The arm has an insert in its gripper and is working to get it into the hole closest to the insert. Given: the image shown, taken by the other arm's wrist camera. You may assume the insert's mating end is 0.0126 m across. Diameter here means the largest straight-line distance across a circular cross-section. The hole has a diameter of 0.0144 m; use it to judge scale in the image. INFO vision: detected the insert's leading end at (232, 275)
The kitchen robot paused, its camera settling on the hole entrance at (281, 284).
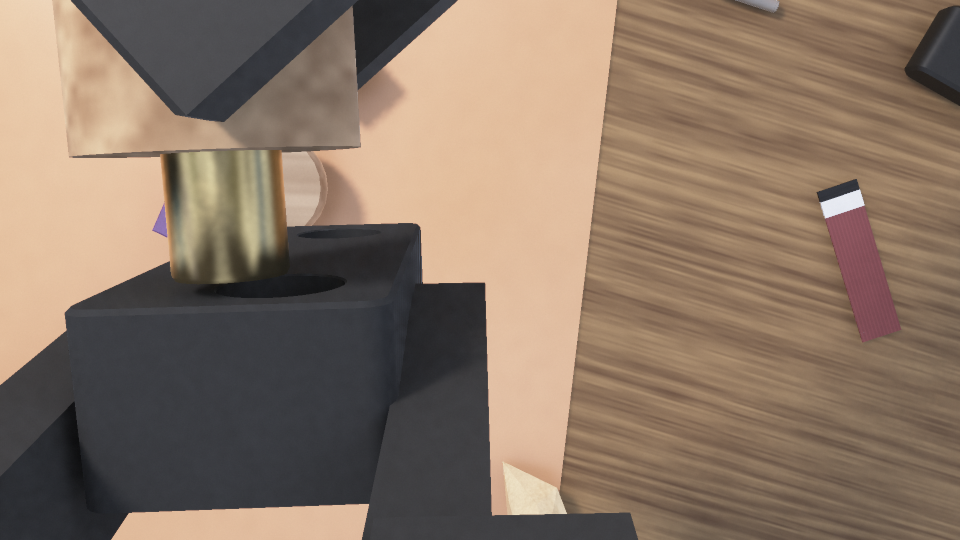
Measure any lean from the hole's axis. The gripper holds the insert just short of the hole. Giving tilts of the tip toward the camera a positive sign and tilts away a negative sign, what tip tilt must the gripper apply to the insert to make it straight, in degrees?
-2°

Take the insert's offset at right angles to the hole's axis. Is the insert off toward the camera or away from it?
toward

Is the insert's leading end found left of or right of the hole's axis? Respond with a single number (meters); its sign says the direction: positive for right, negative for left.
-0.005
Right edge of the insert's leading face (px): (287, 271)
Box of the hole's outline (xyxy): [216, 273, 344, 297]
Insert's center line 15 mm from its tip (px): (220, 139)
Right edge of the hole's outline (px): (344, 280)
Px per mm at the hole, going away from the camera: 1.5
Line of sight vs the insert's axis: 83°
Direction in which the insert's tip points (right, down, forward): [0.04, 0.99, 0.13]
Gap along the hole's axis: 0.002 m
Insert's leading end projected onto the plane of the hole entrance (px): (233, 290)
